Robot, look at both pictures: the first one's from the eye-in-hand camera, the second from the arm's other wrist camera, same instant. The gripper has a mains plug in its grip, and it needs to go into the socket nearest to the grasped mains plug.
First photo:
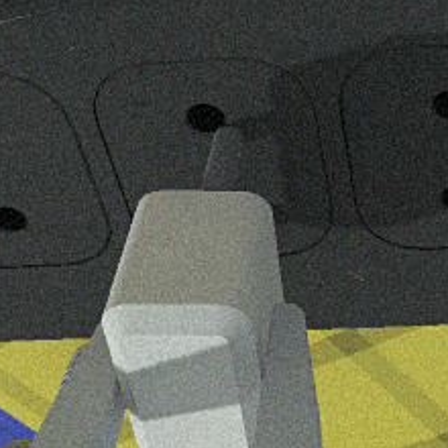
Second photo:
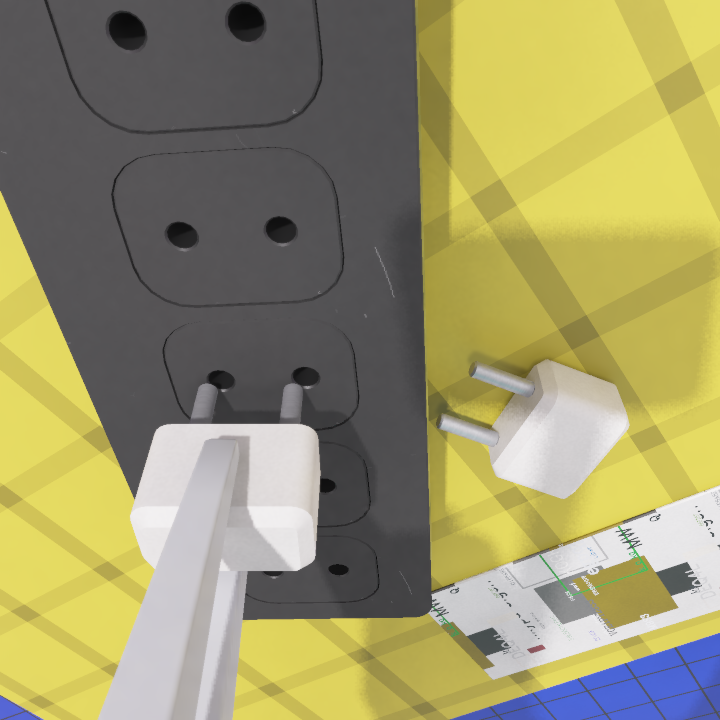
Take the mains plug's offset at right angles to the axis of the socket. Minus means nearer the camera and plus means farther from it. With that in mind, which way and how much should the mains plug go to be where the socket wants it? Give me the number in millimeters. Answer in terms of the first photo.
-2.1 mm

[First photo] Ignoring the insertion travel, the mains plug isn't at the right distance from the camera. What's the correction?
Bring it closer to the camera.

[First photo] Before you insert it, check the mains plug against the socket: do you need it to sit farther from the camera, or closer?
Closer

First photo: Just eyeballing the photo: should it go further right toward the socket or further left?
It should go further left.

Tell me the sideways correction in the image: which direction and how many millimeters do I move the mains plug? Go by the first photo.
Left, 3.3 mm

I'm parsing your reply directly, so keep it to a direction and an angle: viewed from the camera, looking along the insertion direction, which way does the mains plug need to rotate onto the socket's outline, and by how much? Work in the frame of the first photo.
counterclockwise 4.1°

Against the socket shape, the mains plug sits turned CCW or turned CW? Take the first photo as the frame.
CW

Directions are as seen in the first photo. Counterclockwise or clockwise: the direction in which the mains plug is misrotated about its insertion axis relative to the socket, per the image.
clockwise
